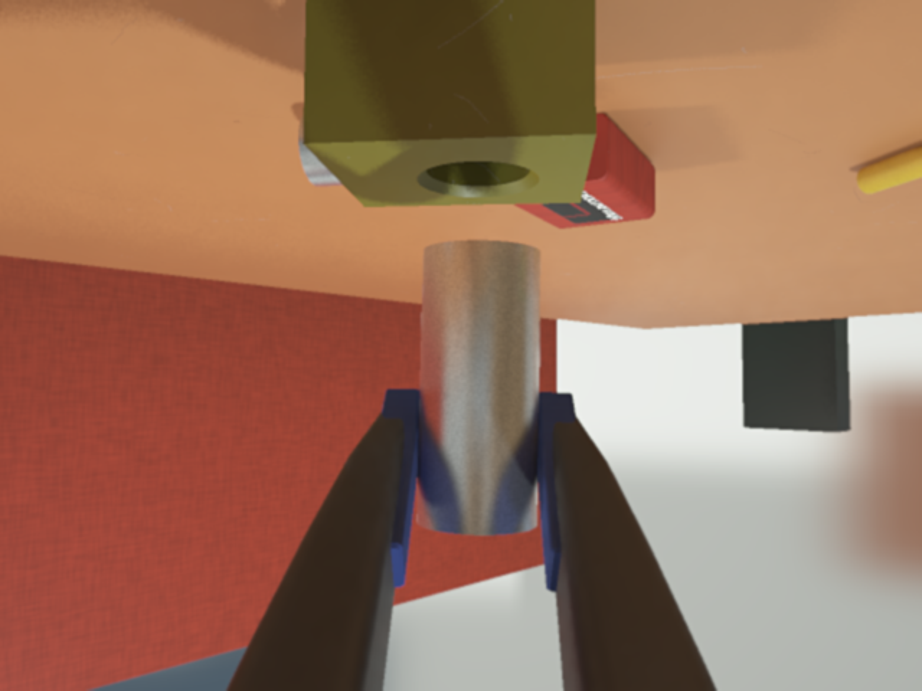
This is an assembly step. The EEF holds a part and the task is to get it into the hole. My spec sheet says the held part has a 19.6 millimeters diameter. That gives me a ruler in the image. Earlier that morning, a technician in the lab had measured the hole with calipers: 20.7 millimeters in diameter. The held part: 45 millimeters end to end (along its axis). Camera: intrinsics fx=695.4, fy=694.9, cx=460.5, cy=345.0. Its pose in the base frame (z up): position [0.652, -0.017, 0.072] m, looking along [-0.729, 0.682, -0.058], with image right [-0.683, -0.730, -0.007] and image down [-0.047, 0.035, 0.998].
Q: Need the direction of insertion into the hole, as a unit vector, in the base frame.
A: [0.00, 0.00, -1.00]
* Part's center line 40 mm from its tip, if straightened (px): (480, 493)
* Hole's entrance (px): (478, 180)
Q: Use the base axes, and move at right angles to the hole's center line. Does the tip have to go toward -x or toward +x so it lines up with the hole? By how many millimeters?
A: -x, 15.3 mm
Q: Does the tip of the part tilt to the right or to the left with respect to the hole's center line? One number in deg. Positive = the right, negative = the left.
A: 1
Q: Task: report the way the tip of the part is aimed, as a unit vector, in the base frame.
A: [-0.01, -0.01, -1.00]
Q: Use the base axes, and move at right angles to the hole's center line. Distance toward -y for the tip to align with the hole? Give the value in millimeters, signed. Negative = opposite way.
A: -14.6
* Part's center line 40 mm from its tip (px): (477, 493)
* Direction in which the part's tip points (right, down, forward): [0.02, -1.00, 0.06]
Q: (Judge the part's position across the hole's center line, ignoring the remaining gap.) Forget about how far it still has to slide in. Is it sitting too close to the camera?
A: Yes
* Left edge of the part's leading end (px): (423, 251)
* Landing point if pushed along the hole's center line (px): (482, 143)
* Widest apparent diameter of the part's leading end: 117 px
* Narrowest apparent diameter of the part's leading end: 22 px
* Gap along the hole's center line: 18.5 mm
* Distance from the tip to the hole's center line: 21.1 mm
